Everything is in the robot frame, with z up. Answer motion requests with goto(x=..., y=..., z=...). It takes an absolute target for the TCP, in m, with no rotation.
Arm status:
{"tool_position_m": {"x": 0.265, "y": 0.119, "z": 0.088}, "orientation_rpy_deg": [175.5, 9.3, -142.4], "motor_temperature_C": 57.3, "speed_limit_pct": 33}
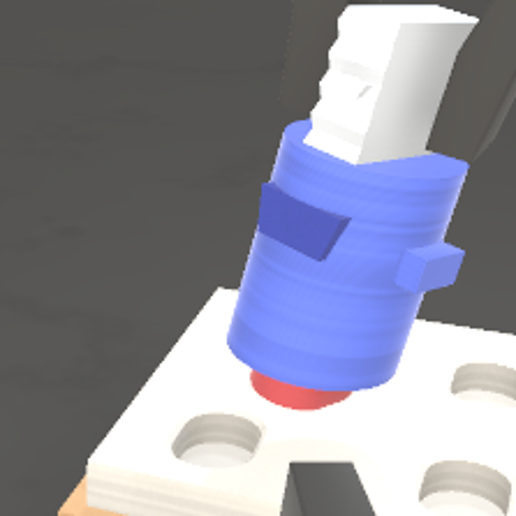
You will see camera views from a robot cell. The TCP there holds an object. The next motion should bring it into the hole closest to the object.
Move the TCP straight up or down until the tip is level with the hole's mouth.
goto(x=0.265, y=0.119, z=0.075)
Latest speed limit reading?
33%
